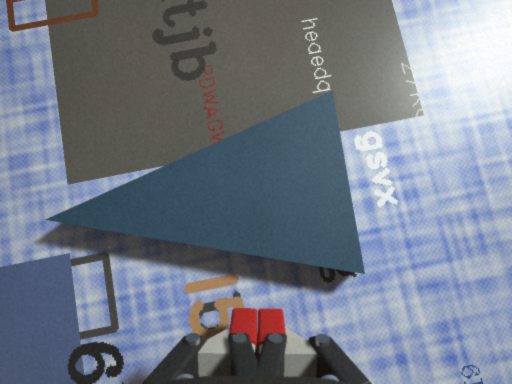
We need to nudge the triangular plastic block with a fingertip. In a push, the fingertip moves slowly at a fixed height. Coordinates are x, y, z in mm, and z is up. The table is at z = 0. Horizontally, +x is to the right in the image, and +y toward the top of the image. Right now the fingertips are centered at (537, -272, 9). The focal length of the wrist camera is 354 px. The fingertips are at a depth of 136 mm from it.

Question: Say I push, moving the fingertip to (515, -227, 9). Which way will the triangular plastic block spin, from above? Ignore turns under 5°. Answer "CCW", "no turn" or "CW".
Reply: CW
